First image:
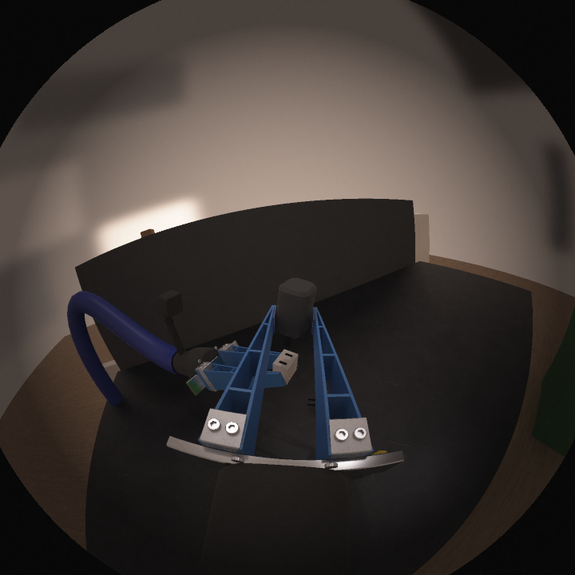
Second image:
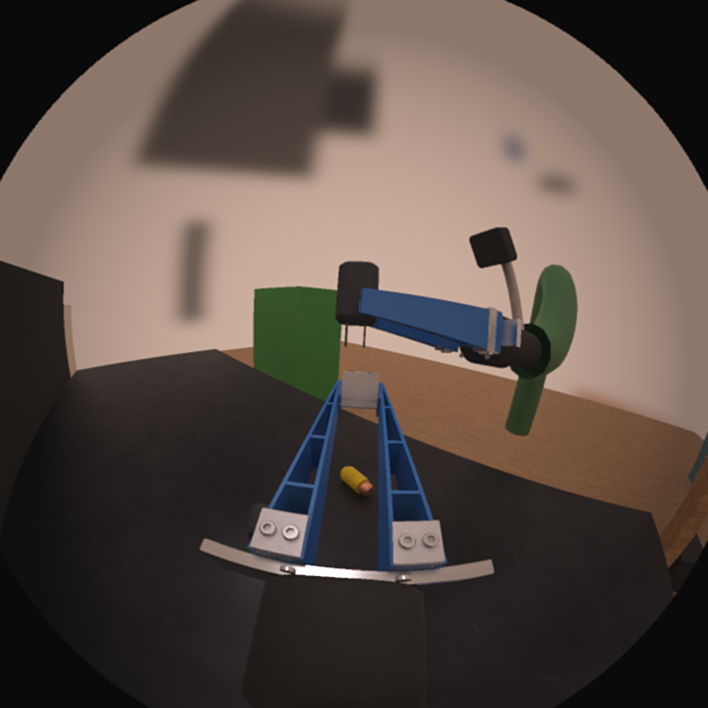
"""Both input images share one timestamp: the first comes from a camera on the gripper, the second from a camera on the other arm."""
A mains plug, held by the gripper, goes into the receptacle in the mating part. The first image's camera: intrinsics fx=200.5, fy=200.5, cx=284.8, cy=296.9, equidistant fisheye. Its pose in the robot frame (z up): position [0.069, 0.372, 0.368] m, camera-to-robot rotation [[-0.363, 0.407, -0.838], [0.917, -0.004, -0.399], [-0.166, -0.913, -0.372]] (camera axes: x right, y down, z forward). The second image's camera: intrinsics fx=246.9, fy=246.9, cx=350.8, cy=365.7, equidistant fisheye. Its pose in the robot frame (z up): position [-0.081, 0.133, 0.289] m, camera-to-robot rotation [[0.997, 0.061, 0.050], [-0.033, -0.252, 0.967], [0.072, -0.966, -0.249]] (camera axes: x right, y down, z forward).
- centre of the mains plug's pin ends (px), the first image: (290, 342)
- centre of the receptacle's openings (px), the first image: (285, 358)
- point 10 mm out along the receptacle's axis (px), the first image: (286, 351)
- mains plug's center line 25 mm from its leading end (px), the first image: (293, 321)
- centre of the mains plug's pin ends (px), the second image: (354, 347)
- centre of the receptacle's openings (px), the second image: (361, 372)
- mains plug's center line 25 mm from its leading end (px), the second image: (356, 312)
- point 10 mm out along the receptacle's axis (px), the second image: (361, 357)
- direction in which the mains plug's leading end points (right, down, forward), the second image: [-0.06, 1.00, -0.03]
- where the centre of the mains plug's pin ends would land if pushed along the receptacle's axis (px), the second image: (353, 371)
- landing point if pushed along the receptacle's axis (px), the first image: (289, 355)
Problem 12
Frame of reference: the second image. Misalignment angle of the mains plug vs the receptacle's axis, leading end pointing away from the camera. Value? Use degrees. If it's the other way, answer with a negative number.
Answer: -3
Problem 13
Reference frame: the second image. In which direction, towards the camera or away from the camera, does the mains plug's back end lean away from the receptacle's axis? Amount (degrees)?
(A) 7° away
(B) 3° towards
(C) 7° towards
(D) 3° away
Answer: D
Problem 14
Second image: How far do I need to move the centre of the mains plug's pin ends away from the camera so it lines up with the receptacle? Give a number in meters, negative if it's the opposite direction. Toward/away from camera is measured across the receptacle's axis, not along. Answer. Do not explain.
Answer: -0.0008
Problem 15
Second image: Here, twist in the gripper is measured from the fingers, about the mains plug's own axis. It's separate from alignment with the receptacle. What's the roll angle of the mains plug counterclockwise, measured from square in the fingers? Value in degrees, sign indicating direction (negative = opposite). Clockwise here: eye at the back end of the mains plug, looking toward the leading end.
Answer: -24
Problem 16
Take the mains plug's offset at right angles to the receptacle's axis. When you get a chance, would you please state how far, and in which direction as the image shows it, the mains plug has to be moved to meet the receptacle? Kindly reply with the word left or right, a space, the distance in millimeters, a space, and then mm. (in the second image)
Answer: right 5.4 mm
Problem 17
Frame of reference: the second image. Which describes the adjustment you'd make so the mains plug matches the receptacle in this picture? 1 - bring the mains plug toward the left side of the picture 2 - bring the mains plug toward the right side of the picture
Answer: 2
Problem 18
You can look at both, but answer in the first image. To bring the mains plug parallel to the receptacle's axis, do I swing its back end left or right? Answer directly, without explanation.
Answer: left
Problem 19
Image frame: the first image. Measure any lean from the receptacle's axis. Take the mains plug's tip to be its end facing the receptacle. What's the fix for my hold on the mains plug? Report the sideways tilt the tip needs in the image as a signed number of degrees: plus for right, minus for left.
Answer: 3°
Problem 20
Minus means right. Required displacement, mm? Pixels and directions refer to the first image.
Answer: 2.7 mm
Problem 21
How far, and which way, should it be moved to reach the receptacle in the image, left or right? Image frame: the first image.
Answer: 2.7 mm left
